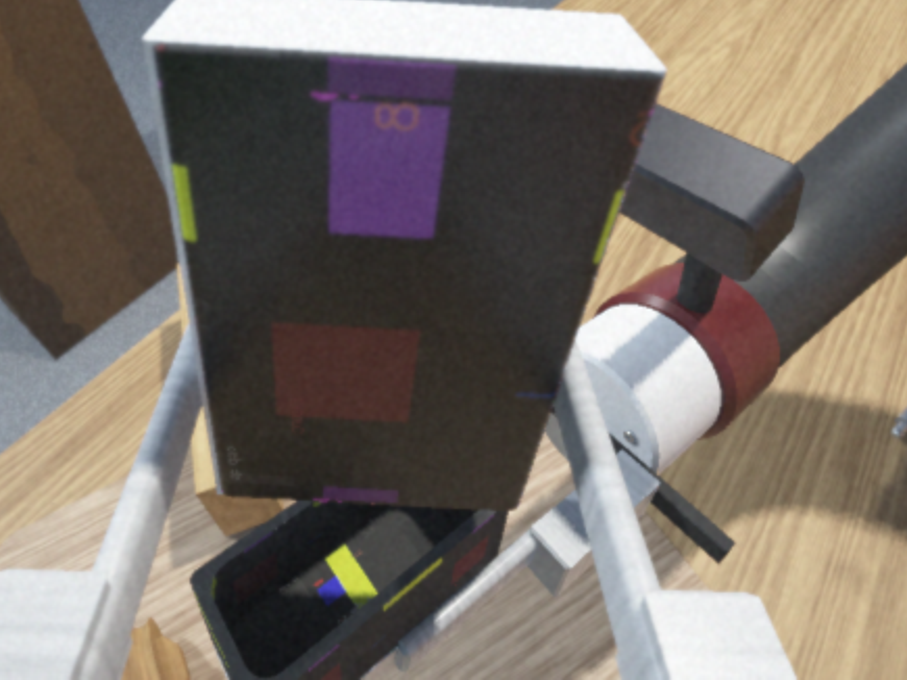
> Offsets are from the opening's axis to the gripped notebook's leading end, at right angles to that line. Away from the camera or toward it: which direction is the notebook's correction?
Toward the camera.
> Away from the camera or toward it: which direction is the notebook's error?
Away from the camera.
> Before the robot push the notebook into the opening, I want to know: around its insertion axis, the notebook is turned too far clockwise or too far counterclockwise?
Too far clockwise
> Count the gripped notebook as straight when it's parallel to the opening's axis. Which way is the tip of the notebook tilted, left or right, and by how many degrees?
Left, 2.7 degrees
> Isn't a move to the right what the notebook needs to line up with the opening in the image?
No
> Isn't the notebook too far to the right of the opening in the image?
Yes
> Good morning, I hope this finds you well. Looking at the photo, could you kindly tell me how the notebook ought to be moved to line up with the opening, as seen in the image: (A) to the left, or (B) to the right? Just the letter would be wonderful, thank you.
A
